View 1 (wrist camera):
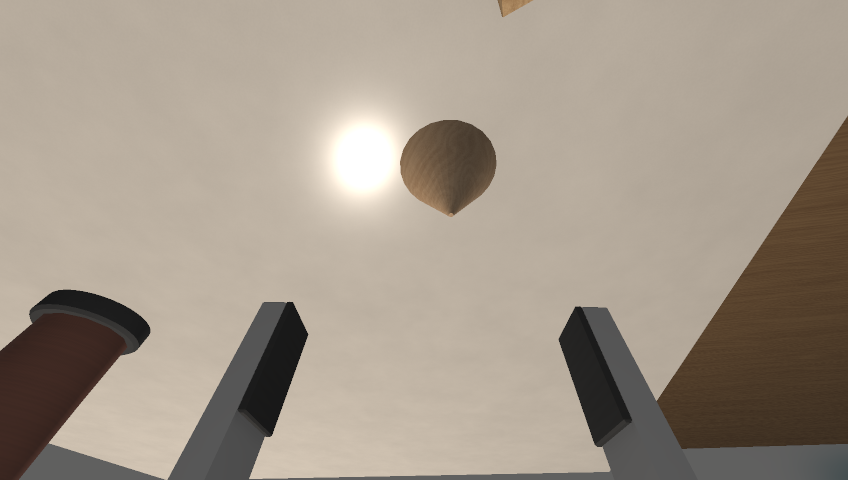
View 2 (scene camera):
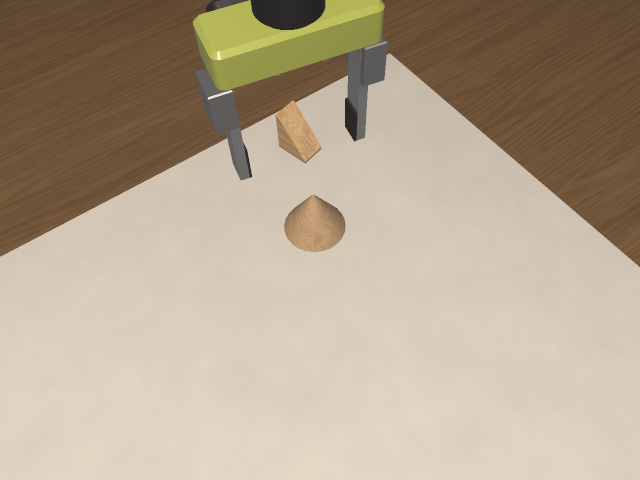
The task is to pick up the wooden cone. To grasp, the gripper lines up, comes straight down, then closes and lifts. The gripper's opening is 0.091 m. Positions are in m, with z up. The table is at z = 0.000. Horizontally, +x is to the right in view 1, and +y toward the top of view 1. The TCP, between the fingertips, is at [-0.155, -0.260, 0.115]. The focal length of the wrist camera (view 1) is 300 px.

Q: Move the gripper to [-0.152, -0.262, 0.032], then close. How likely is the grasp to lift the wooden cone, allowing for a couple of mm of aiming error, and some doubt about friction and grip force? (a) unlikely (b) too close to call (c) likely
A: b

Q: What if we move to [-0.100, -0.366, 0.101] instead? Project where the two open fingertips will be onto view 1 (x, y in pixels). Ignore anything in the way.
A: [444, 402] and [596, 406]

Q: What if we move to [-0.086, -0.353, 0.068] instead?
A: [466, 343] and [605, 345]
